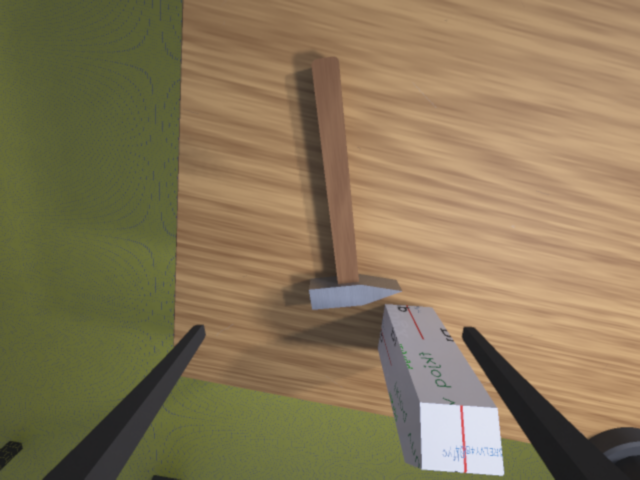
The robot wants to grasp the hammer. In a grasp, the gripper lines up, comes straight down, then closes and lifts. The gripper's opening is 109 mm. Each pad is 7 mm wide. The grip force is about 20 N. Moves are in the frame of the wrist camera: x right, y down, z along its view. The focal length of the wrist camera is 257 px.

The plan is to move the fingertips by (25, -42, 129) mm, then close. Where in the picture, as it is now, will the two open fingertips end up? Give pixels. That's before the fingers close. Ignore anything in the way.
(293, 236) and (411, 235)

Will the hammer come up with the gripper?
Yes

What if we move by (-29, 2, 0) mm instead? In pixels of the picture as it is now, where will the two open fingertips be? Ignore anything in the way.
(137, 334) and (392, 336)

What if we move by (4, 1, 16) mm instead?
(227, 320) and (452, 322)

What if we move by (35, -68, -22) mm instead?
(276, 154) and (605, 147)

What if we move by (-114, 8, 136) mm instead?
(149, 288) and (261, 288)
